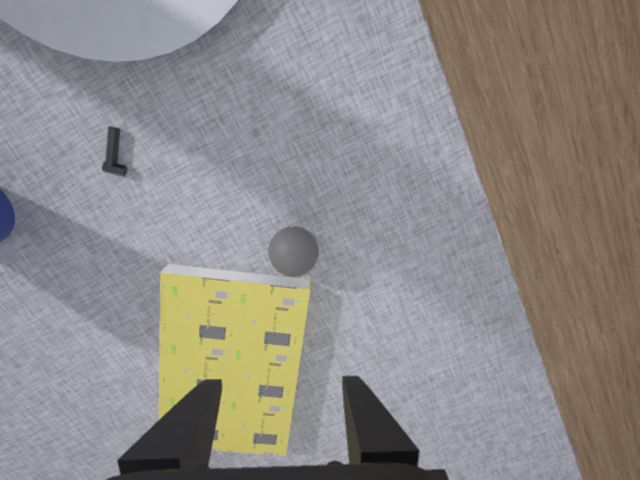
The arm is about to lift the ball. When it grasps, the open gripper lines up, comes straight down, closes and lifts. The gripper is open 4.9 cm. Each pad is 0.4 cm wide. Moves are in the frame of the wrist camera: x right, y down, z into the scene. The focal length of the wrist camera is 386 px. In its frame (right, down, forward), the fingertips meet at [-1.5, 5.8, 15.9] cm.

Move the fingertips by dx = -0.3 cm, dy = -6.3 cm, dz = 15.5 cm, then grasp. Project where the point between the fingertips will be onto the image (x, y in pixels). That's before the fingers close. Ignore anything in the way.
[297, 234]

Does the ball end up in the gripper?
No

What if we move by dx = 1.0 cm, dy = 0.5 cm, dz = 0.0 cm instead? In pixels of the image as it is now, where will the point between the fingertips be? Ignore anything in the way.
[306, 393]

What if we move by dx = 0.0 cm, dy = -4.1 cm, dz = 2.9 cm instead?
[288, 274]

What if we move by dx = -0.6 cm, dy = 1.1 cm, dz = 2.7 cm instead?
[275, 384]

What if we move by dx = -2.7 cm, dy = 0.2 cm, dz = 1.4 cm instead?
[224, 373]
